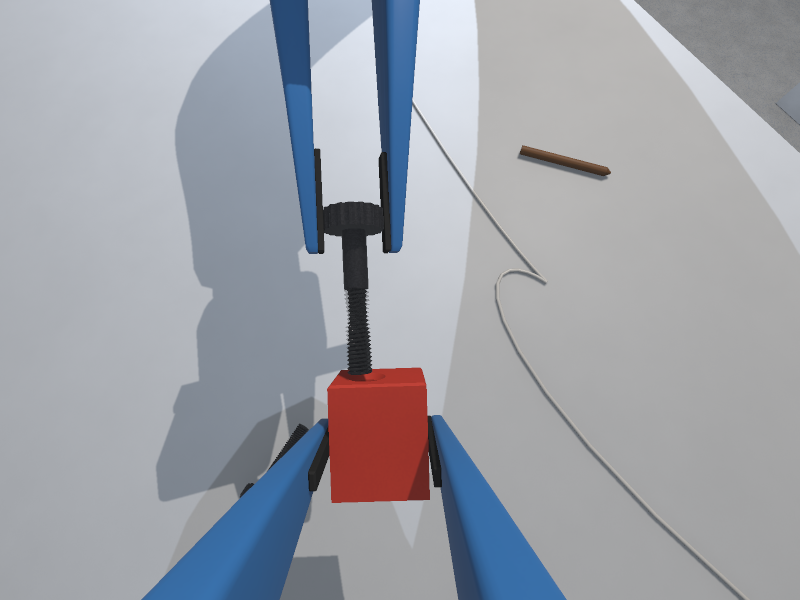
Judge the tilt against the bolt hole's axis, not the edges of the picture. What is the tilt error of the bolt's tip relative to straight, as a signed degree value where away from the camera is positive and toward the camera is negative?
-3°
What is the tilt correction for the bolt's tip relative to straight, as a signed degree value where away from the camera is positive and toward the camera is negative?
+3°
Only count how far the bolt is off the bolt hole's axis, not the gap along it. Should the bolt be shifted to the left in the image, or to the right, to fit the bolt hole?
It should be shifted to the right.
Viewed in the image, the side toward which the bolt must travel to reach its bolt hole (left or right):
Right
